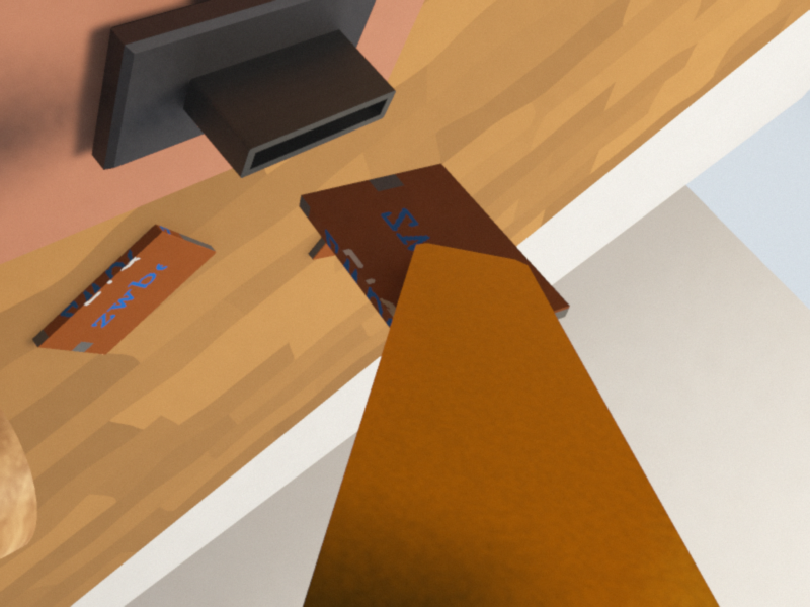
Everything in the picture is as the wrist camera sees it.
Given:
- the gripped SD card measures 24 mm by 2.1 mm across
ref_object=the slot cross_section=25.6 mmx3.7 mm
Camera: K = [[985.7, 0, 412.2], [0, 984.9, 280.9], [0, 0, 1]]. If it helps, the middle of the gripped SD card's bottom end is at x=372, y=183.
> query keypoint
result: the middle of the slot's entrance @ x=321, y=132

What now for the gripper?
Swing the gripped SD card's back end 18 degrees away from the camera, pivoting on its leading end. Move the gripped SD card 0.6 mm left and 1.9 mm toward the camera. Then slide it straight in.
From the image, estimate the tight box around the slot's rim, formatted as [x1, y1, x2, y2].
[249, 98, 387, 169]
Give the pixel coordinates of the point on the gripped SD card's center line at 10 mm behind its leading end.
x=408, y=227
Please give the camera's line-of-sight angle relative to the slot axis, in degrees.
66
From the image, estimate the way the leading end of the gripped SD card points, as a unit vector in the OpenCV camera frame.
[-0.53, -0.67, 0.53]
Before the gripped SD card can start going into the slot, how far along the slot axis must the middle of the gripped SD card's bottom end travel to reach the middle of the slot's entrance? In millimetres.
10.3 mm
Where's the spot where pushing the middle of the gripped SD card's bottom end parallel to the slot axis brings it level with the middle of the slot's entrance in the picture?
x=328, y=133
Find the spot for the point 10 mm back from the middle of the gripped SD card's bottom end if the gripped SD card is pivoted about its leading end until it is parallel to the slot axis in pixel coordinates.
x=416, y=232
